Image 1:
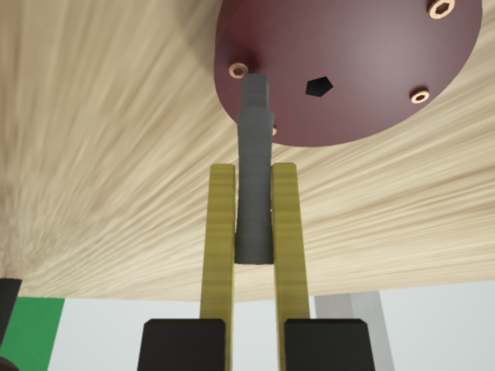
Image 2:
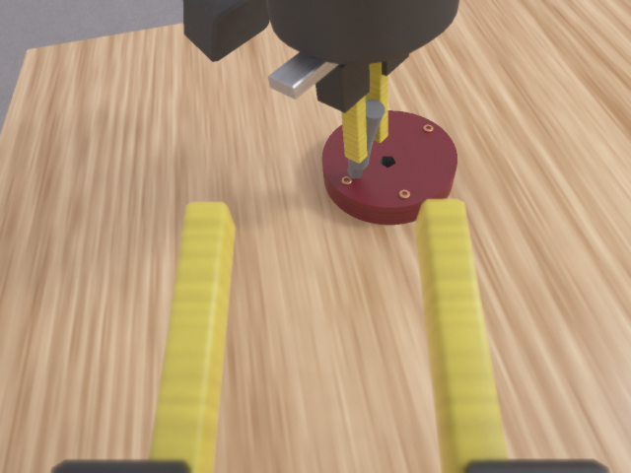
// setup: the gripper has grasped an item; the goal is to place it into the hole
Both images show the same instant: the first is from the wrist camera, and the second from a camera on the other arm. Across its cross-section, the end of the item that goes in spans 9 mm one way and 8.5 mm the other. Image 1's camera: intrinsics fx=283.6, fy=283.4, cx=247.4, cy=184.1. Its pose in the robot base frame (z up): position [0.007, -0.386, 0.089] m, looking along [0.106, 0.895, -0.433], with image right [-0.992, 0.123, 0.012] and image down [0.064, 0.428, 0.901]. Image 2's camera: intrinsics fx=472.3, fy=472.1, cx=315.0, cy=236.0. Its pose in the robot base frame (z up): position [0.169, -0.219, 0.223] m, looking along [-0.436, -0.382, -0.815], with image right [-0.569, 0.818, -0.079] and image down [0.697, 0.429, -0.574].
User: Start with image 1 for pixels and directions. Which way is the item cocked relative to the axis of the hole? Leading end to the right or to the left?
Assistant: right
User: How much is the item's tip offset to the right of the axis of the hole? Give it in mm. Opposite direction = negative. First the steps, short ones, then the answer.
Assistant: Leading end at [255, 80], hole at [318, 87]
Gap along the axis ≈ 4.0 mm
Pushed straight in, it lands at [255, 71]
Its miss has a component of 61.4 px to the left
Scale that way ≈ 3.06 px/mm
Offset = 61.4 / 3.06 = 20.1 mm
Answer: -20.1
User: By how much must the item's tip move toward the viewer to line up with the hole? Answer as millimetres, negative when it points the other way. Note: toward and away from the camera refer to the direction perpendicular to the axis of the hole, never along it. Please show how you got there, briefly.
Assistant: Image 1: leading end at [255, 80], hole at [318, 87]
Image 2: leading end at [354, 173], hole at [387, 161]
Let g be the gap along the axis, d the offset away from image 1's camera, and s the offset to the right in image 1
s ≈ -20.1 mm
In image 1 it looks -6.5 mm out along the axis: 0.73 g + 0.67 d + 0.09 s = -6.5
In image 2 it looks -18.2 mm across the axis (right is positive): 0.92 d + 0.39 s = -18.2
Solving: g = 3.9 mm, d = -11.3 mm
Answer: -11.3
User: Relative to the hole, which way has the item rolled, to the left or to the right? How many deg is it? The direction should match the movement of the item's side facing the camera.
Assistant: right, 25 degrees
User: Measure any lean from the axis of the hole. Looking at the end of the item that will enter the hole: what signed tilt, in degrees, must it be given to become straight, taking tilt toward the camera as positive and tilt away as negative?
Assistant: -13°
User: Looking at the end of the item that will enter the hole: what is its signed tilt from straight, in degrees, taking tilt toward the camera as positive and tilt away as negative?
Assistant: 13°
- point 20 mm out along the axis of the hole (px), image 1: [326, 135]
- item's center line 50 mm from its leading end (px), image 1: [254, 242]
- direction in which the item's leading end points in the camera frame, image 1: [0.01, -0.98, 0.21]
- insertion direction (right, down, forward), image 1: [-0.01, -0.90, 0.43]
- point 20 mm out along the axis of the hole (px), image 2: [389, 136]
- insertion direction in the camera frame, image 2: [0.08, 0.57, 0.81]
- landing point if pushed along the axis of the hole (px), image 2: [354, 177]
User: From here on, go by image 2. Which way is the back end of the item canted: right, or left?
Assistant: It's canted right.
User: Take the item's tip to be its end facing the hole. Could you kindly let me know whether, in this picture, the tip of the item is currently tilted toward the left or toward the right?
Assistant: The tip is tilted toward the left.
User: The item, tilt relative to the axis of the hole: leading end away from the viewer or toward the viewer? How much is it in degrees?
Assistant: away, 9 degrees
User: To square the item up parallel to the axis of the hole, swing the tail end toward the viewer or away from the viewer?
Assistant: away
